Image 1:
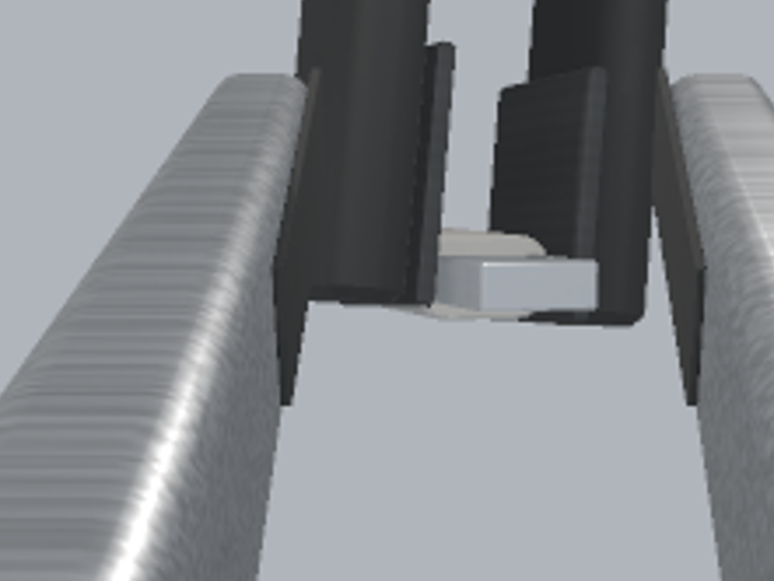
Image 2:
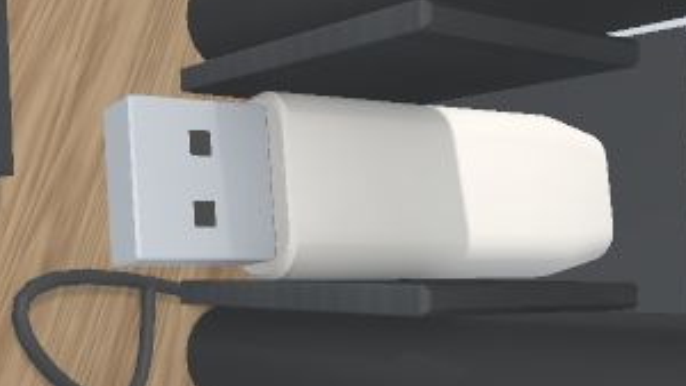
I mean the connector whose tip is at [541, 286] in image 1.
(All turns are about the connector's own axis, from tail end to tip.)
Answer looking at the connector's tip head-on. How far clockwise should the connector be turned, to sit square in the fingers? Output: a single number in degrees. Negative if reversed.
6

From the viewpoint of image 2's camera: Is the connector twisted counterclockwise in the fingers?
yes
